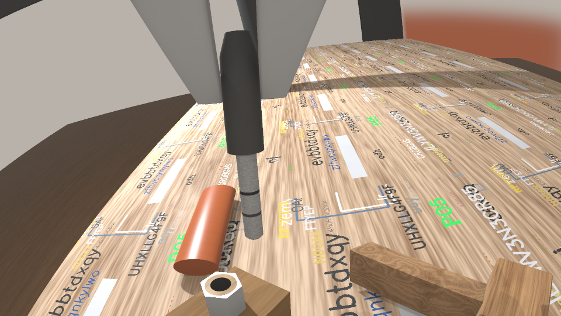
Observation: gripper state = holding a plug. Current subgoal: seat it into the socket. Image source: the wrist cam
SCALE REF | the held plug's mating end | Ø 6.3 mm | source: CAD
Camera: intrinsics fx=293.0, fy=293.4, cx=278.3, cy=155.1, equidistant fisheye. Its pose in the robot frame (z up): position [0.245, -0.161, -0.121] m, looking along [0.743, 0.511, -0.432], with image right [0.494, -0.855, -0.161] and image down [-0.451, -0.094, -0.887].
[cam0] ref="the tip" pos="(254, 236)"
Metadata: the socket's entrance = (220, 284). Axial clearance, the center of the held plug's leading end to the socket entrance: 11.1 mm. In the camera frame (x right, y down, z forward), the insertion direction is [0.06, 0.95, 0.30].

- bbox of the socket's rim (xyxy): [210, 277, 231, 291]
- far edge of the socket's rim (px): (220, 277)
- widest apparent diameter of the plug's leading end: 13 px
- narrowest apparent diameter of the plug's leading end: 7 px
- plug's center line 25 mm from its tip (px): (247, 166)
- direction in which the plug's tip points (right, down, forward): [0.06, 0.96, 0.26]
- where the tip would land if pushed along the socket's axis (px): (257, 261)
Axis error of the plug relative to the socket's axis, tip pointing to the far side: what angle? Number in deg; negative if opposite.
-2
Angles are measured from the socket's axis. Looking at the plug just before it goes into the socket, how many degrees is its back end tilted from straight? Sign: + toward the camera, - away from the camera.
-2°
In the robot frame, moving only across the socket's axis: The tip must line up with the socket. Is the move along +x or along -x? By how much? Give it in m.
0.0160 m -x
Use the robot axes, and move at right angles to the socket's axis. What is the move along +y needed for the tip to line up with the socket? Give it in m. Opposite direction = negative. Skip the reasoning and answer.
0.0035
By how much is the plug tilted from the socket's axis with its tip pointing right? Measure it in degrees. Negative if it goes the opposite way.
-1
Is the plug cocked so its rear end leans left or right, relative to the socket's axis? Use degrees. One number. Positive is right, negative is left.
1
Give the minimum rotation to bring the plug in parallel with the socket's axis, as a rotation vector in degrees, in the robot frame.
[1, -2, 0]
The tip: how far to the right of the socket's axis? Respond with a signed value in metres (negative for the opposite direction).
0.0137
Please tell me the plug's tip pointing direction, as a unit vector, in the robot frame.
[-0.21, -0.01, -0.98]
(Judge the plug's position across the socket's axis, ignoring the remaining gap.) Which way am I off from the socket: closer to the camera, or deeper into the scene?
Deeper into the scene.
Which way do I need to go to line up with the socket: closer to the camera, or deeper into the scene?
Closer to the camera.
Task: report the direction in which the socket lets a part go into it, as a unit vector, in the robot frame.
[-0.18, 0.02, -0.98]
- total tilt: 2 degrees
